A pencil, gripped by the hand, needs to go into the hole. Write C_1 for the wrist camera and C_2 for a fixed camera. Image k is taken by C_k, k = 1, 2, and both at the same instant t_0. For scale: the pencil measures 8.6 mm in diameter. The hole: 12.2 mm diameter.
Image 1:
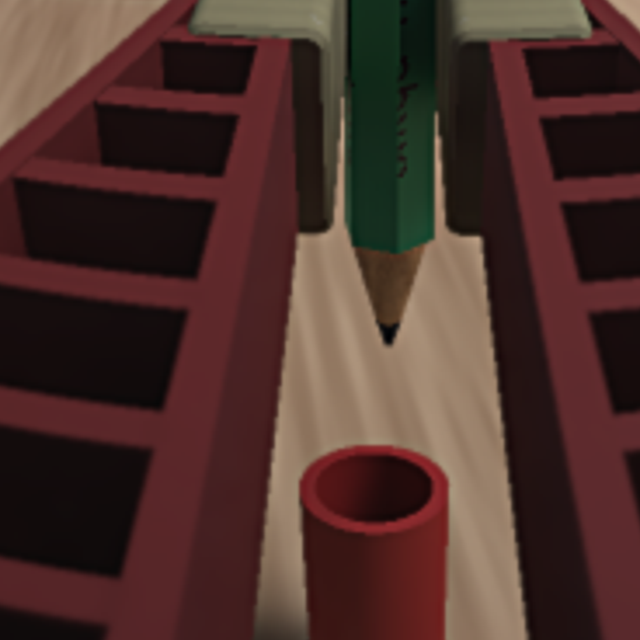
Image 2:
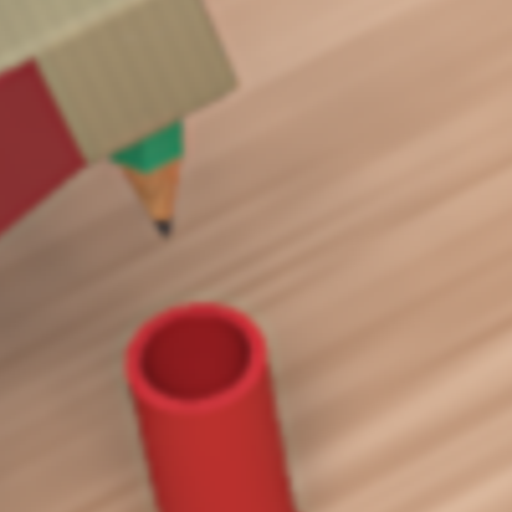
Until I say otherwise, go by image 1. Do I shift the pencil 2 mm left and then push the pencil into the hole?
Yes. It's already straight, so go ahead.
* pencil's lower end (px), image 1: x=388, y=344
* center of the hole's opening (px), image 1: x=374, y=487
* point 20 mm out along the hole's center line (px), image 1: x=372, y=352
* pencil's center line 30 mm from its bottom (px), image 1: x=389, y=80
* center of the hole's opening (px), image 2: x=195, y=357
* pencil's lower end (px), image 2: x=165, y=234
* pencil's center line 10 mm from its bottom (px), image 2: x=152, y=168
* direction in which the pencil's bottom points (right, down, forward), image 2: [0.10, 0.64, 0.76]
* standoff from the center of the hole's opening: 22 mm
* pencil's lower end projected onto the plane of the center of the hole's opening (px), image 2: x=193, y=369
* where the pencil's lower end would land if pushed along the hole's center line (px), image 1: x=389, y=492
